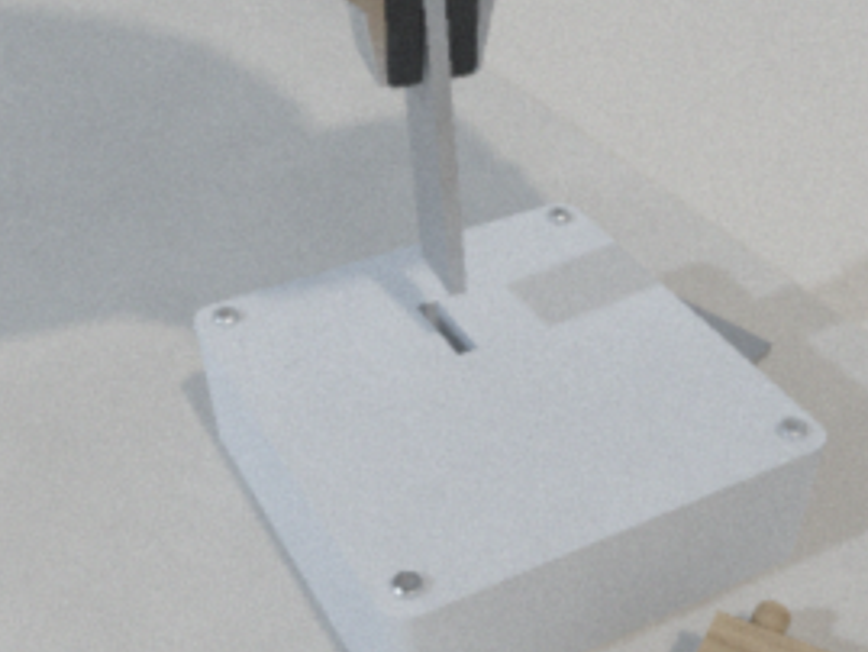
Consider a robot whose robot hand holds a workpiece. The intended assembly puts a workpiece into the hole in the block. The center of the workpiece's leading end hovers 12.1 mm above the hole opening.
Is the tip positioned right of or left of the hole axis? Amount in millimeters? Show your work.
Tip at [444, 274], hole at [447, 326]
Gap along the axis ≈ 12.1 mm
Pushed straight in, it lands at [445, 331]
Its miss has a component of 1.9 px left
Scale that way ≈ 5.49 px/mm
Offset = 1.9 / 5.49 = 0.3 mm
Final answer: Left, 0.3 mm
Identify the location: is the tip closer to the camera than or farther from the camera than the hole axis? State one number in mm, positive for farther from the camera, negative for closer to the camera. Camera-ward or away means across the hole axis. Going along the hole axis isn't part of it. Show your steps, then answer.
Tip at [444, 274], hole at [447, 326]
Gap along the axis ≈ 12.1 mm
Pushed straight in, it lands at [445, 331]
Its miss has a component of 5.7 px closer to the camera
Scale that way ≈ 3.34 px/mm
Offset = 5.7 / 3.34 = 1.7 mm
Final answer: -1.7
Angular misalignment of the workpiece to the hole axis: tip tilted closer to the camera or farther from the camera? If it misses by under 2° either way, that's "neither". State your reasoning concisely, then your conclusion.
If it were straight, the workpiece would be seen about 56° from end-on
It's seen about 61° from end-on
Its rear end leans 61 - 56 = 5° farther from the camera, so its tip points closer to the camera
Final answer: Closer
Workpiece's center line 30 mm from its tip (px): [428, 101]
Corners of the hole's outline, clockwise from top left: [416, 305], [436, 299], [479, 347], [458, 354]
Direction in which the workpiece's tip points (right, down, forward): [0.05, 0.72, 0.69]
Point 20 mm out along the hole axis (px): [445, 229]
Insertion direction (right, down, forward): [-0.01, 0.66, 0.75]
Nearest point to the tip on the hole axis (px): [445, 269]
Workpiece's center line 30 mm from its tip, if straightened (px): [440, 108]
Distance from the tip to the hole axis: 1.7 mm
